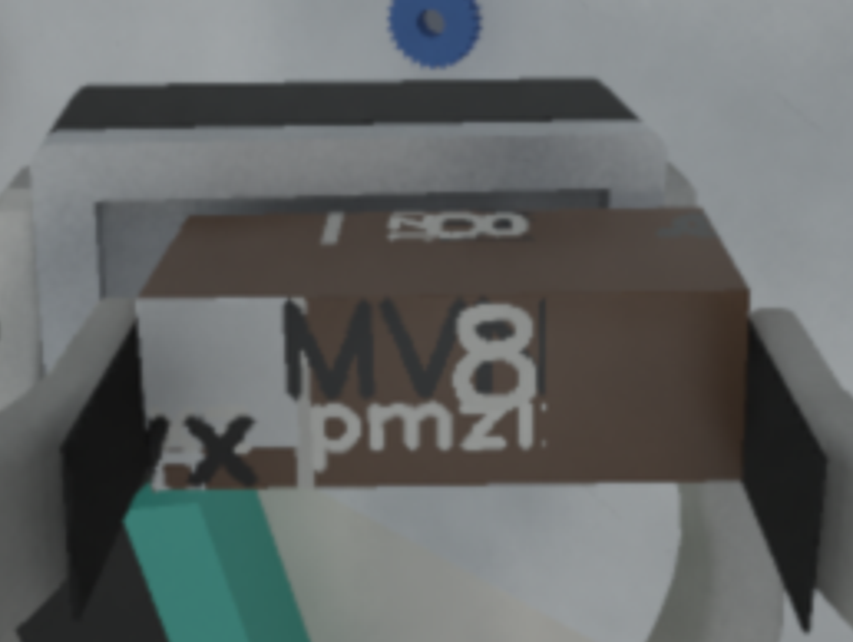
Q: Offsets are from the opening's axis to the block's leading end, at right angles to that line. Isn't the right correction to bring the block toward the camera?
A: Yes

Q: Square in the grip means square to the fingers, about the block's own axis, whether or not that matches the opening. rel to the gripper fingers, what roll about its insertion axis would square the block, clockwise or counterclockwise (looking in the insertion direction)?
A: clockwise

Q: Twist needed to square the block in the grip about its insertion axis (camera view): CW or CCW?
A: CW

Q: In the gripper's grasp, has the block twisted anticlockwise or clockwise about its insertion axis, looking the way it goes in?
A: Anticlockwise

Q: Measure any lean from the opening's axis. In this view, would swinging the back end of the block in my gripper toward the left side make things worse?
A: Yes

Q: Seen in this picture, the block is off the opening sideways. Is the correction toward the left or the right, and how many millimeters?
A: Toward the left, 9.6 mm

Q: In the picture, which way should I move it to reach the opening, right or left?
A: left

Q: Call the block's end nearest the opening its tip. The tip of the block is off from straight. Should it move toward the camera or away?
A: toward

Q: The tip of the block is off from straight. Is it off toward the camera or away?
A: away

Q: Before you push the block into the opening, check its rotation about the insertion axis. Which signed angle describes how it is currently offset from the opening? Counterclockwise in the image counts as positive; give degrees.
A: +2°

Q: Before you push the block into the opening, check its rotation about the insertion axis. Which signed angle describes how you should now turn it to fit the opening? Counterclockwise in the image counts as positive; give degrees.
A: -2°
